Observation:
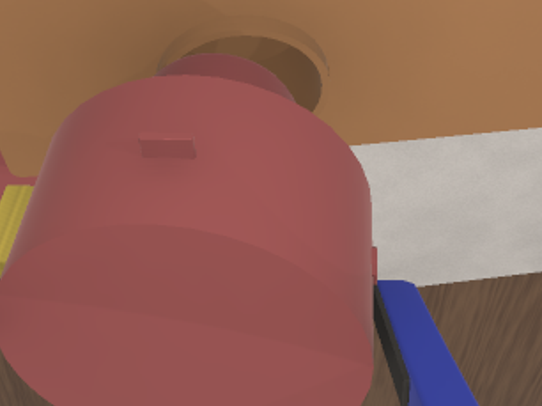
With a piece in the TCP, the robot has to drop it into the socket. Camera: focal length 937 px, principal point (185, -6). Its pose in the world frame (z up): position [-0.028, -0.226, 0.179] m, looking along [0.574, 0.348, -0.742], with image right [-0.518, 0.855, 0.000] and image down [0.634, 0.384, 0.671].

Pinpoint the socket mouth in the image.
(242, 91)
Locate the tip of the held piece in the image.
(220, 111)
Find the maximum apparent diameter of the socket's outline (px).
157
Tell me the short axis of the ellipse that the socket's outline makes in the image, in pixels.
105
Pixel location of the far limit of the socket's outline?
(244, 141)
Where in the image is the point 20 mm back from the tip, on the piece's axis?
(205, 194)
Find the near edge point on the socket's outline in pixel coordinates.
(240, 35)
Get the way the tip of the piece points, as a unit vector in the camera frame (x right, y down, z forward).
[0.15, -0.59, 0.80]
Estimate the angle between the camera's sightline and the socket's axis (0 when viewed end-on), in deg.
48
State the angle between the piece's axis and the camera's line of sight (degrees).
44
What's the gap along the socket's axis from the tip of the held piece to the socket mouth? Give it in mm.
5 mm
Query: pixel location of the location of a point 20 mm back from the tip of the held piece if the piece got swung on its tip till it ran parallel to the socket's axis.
(223, 203)
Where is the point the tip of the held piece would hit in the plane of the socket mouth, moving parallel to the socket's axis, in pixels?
(219, 92)
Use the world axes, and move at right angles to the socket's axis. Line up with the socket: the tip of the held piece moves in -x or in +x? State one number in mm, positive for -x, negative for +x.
2
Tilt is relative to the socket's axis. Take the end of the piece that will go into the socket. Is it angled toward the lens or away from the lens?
Away from the lens
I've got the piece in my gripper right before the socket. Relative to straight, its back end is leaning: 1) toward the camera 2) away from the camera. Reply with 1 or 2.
1
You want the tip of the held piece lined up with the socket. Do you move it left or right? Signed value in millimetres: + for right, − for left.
4
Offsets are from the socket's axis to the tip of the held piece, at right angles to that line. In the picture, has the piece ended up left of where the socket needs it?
Yes
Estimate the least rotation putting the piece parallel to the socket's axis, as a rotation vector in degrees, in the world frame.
[-10, 0, 0]
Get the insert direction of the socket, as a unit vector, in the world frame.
[0.00, 0.00, -1.00]
